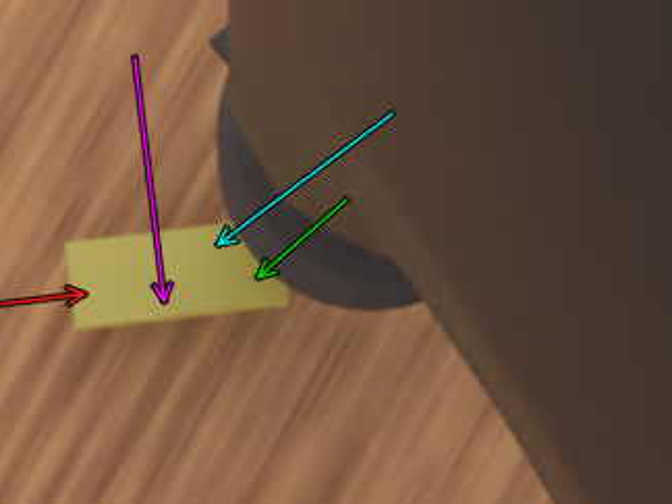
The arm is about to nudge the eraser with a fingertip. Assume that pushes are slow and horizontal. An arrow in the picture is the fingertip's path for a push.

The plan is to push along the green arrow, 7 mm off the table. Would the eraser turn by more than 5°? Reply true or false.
true
